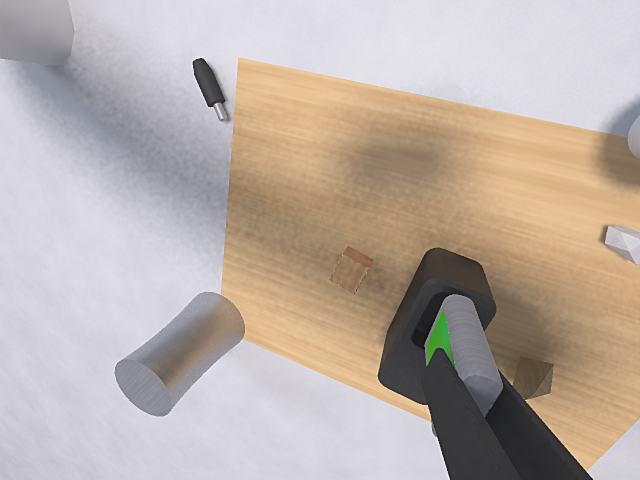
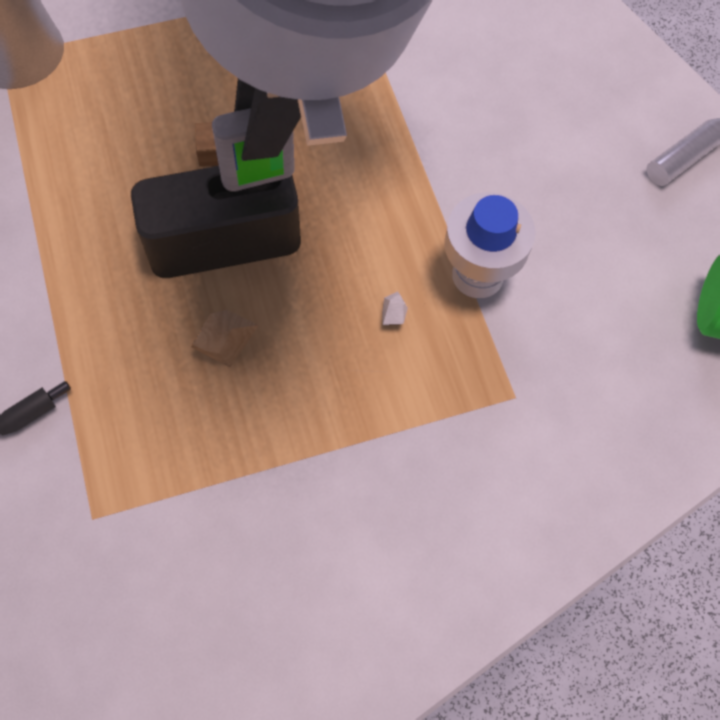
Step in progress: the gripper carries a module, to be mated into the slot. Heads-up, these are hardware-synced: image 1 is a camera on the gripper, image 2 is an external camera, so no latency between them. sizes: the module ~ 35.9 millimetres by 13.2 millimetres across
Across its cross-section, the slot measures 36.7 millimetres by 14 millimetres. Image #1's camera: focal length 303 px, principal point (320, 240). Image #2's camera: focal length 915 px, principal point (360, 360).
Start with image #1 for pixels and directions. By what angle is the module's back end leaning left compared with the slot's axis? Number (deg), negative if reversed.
-4.3
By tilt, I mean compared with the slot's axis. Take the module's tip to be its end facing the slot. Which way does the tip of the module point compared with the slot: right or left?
Left
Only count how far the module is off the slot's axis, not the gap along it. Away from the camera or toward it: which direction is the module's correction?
Away from the camera.
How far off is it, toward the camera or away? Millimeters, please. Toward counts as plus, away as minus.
+5 mm
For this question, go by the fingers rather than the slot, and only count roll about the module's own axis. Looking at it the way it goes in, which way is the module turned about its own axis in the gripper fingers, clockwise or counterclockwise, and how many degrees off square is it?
5.8° counterclockwise
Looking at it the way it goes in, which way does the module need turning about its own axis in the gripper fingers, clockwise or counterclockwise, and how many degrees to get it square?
5.8° clockwise
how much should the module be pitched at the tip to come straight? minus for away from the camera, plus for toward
-1.7°
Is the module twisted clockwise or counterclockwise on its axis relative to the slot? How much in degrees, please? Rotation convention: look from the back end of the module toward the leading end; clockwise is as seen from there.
4.7° counterclockwise
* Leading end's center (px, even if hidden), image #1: (447, 325)
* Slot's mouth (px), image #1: (435, 323)
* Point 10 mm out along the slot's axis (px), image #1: (435, 336)
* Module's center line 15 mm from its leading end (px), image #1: (452, 347)
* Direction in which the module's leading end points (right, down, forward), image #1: [0.25, -0.37, 0.90]
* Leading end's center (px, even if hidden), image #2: (258, 174)
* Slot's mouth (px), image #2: (244, 181)
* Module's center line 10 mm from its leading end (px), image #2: (257, 163)
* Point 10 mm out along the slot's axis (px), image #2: (242, 169)
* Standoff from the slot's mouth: 8 mm
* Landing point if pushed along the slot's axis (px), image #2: (259, 183)
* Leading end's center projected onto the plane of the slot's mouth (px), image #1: (447, 315)
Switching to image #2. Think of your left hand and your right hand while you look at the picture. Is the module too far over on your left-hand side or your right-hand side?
It's too far over on the right-hand side.
